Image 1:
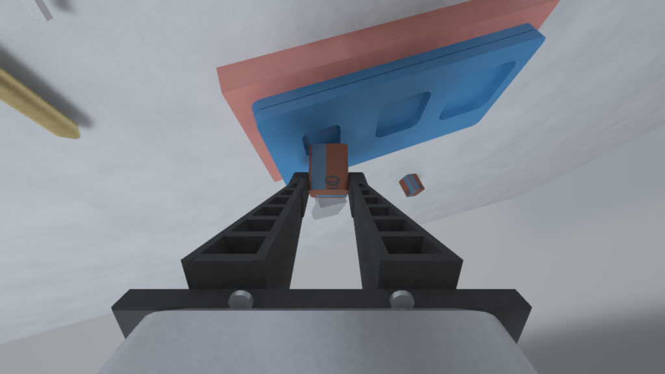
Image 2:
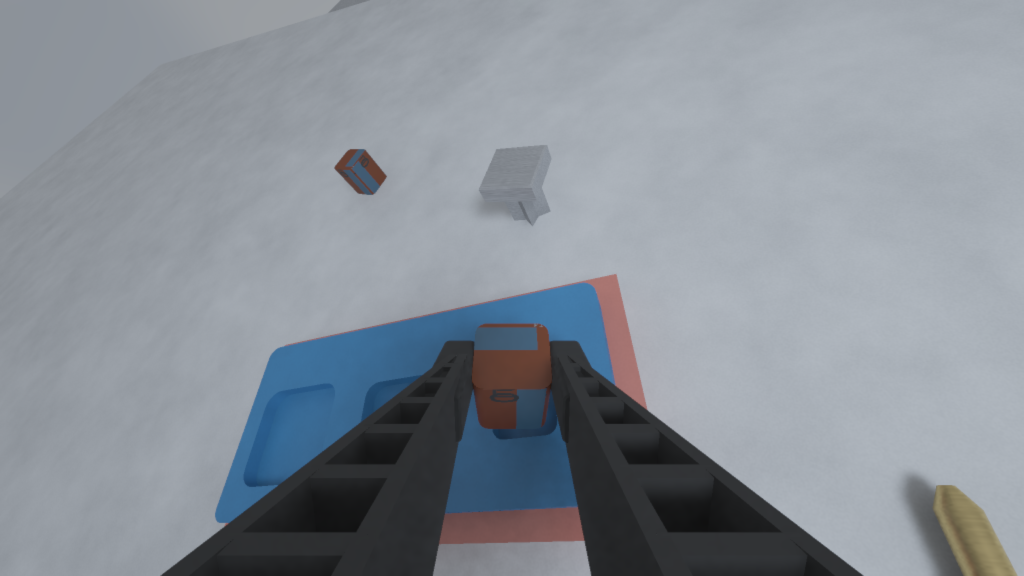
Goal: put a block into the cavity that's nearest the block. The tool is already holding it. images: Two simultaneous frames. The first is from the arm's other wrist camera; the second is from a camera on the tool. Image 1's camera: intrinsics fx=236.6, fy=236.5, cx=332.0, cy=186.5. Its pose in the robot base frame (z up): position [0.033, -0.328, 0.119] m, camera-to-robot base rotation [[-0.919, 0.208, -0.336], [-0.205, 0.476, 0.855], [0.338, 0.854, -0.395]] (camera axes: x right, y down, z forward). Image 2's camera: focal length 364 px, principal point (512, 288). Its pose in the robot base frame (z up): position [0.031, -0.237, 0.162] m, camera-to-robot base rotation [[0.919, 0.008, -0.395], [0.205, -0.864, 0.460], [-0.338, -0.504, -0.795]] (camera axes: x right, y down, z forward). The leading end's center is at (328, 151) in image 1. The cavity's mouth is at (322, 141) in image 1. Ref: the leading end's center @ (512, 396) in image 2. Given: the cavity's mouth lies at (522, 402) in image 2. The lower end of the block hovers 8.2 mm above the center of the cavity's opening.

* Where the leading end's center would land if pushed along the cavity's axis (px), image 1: (324, 140)
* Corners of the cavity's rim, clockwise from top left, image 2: (492, 374), (552, 365), (558, 433), (492, 440)
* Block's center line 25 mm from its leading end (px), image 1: (328, 189)
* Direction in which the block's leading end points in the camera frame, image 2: [0.00, 0.68, 0.73]
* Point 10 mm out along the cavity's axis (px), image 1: (327, 154)
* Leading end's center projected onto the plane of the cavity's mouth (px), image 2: (519, 402)
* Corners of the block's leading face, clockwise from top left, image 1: (308, 143), (348, 143), (346, 157), (311, 157)
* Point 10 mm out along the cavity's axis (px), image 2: (513, 395)
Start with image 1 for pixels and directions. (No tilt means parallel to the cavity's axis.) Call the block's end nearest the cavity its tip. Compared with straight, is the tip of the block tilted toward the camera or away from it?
The tip is tilted 7° toward the camera.
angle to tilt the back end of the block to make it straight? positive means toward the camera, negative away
+7°
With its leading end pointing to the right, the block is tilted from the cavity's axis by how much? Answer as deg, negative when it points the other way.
21
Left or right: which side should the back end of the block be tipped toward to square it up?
Right
